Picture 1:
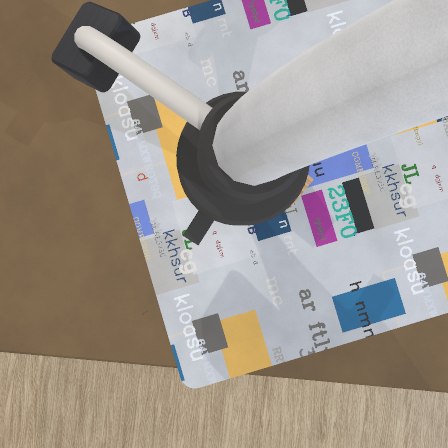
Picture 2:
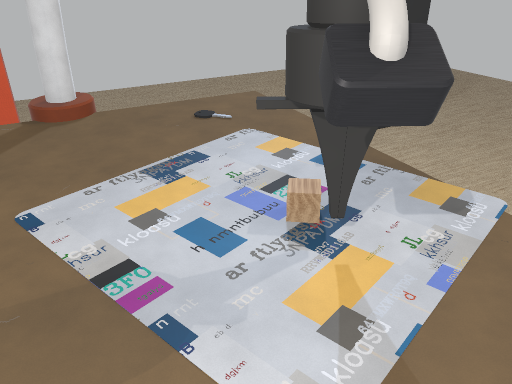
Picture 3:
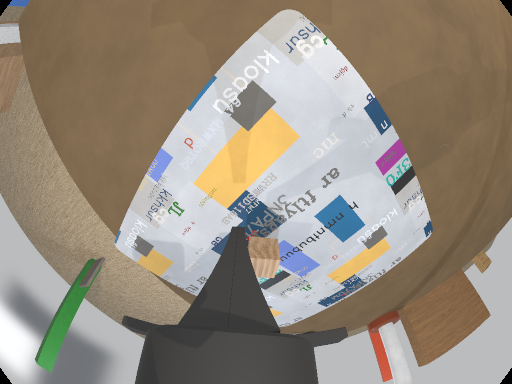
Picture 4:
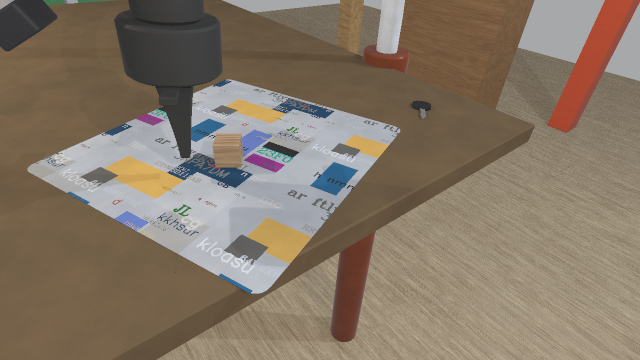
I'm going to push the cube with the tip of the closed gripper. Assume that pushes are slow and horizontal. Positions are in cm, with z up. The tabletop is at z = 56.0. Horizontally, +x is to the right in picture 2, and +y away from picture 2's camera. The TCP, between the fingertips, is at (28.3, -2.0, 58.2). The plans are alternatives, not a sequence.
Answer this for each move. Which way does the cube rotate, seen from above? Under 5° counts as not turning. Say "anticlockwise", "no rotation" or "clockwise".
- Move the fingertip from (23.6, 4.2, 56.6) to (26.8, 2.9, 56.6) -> clockwise
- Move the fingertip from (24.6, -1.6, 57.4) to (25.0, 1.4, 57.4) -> clockwise
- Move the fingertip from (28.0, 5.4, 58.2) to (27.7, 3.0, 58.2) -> clockwise
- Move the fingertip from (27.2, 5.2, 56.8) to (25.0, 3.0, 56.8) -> anticlockwise
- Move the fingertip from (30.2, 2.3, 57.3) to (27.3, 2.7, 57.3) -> anticlockwise
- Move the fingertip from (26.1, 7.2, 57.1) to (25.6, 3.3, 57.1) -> anticlockwise
